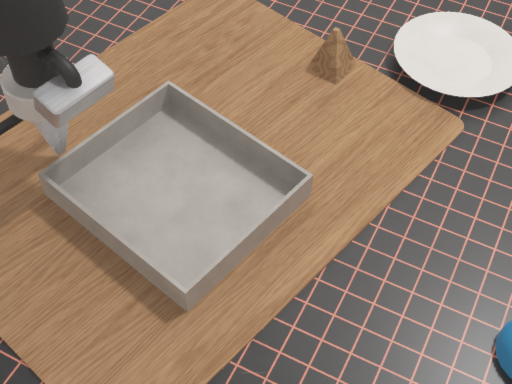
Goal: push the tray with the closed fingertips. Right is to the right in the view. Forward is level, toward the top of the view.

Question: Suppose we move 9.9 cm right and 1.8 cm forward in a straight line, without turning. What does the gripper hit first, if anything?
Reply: The tray
